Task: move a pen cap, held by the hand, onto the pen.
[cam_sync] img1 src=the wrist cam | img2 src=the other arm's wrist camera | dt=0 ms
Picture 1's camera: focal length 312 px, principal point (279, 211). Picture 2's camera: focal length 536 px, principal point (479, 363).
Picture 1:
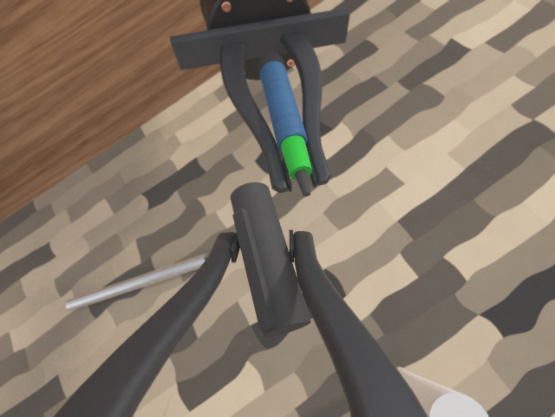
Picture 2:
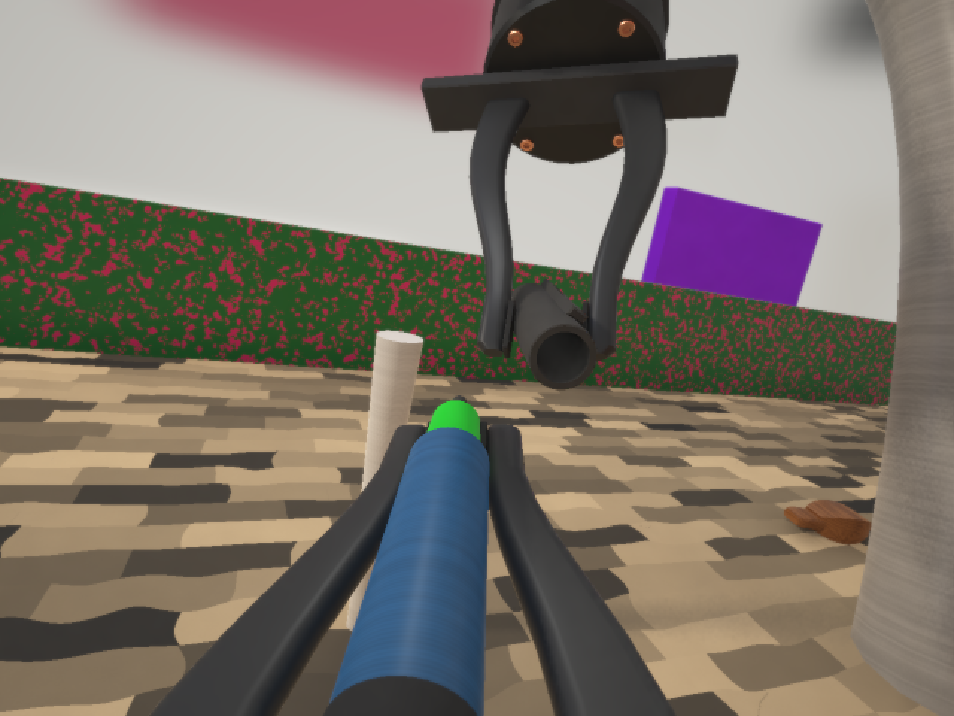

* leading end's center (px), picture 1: (249, 193)
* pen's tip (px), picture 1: (306, 194)
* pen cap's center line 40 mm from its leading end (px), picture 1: (278, 298)
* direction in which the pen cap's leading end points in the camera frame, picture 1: [-0.27, -0.84, 0.47]
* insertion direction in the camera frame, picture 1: [-0.19, -0.86, 0.47]
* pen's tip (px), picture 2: (459, 402)
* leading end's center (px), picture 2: (563, 358)
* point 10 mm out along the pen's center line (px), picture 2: (462, 386)
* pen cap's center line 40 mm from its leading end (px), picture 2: (534, 315)
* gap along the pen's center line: 0.0007 m
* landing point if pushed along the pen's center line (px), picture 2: (563, 359)
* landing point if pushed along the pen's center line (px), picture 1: (249, 192)
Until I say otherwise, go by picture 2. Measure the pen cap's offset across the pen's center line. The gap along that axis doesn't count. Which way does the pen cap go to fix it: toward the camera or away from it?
Away from the camera, 8.1 mm.
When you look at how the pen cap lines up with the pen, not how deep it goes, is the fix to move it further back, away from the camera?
Yes
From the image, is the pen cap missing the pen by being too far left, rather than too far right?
No
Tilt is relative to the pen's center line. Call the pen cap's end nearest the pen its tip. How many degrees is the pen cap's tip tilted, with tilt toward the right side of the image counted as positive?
4.6°
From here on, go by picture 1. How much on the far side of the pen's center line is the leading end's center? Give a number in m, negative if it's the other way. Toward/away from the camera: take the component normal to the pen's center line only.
-0.0114
